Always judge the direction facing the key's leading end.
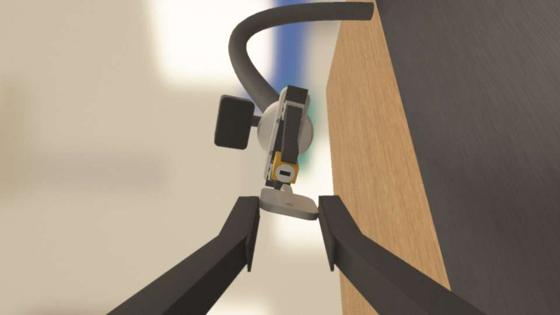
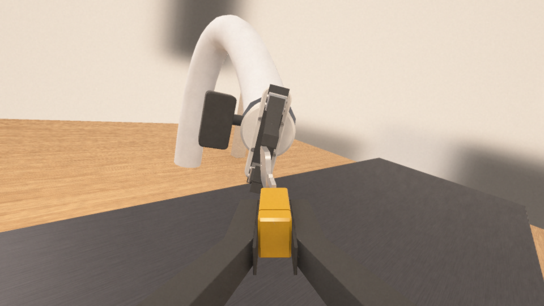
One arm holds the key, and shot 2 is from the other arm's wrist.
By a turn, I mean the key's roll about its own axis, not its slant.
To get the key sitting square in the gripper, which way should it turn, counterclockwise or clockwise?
clockwise
